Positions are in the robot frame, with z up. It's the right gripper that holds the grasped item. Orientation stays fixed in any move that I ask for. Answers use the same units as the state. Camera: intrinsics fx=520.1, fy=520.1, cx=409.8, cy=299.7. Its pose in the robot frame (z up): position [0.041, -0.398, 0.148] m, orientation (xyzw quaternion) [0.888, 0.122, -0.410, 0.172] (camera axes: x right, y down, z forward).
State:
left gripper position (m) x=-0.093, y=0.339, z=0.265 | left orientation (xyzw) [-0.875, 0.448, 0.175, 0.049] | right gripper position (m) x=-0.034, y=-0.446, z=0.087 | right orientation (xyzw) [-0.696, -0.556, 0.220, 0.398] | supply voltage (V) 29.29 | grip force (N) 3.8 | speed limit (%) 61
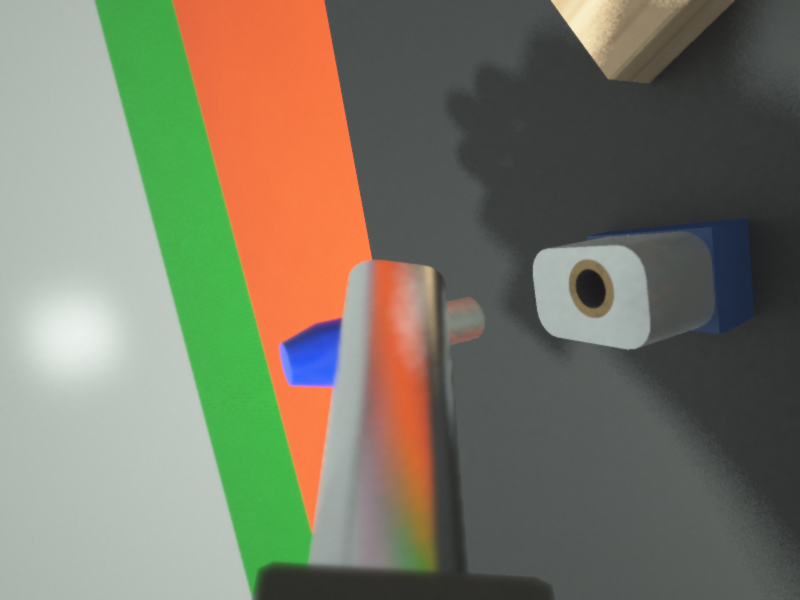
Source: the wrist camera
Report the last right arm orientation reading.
[-0.696, -0.556, 0.220, 0.398]
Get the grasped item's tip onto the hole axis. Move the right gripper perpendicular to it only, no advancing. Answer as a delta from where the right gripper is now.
x=0.000, y=0.000, z=0.000
